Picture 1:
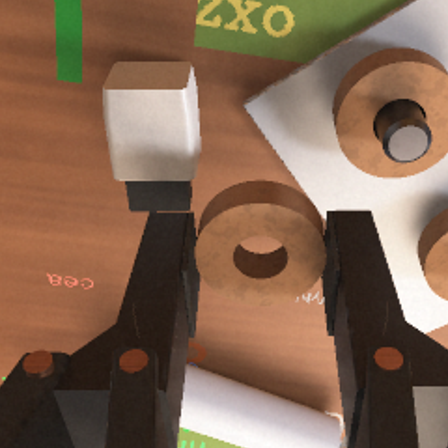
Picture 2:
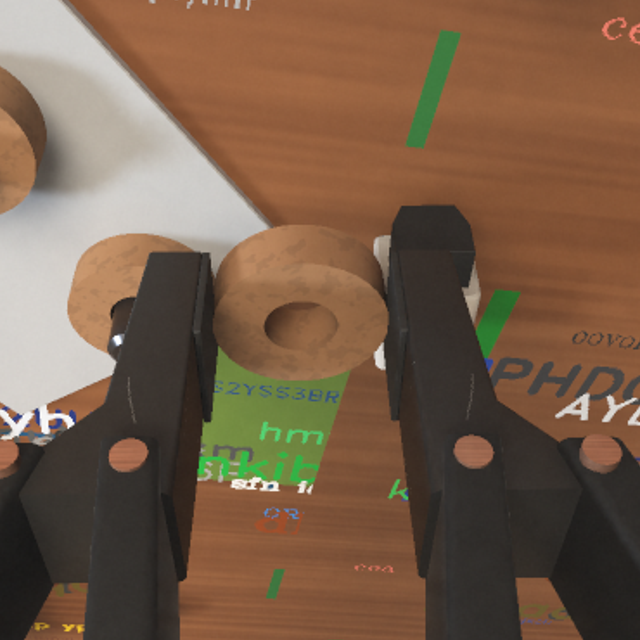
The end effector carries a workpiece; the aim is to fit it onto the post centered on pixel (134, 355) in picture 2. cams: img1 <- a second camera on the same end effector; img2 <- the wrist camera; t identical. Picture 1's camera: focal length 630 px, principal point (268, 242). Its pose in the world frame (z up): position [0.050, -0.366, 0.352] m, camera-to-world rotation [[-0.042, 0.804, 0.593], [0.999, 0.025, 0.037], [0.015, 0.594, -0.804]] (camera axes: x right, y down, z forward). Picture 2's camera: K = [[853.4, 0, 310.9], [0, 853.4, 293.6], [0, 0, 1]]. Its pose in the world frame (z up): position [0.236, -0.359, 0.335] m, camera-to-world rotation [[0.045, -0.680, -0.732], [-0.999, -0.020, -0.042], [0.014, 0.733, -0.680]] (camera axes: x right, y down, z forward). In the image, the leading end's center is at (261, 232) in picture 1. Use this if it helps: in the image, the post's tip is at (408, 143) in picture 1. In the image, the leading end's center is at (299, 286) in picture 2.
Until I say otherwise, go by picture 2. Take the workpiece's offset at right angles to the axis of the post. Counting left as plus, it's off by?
-27.7 mm

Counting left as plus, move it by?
27.7 mm

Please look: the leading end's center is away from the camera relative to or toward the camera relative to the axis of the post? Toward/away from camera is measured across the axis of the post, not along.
Toward

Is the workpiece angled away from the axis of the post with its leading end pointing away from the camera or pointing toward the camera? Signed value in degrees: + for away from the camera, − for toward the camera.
1

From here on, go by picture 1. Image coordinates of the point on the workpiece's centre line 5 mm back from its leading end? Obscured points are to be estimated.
(260, 246)

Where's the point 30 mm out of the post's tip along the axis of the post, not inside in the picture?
(442, 226)

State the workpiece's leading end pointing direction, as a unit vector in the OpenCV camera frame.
[0.01, -0.61, 0.80]

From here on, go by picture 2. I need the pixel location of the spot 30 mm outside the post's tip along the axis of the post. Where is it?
(111, 500)

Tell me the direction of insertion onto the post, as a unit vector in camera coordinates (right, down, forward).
[-0.01, -0.73, 0.68]

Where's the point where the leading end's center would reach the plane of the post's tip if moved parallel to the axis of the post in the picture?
(299, 276)

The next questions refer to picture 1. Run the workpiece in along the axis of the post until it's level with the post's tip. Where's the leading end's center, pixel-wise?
(261, 227)
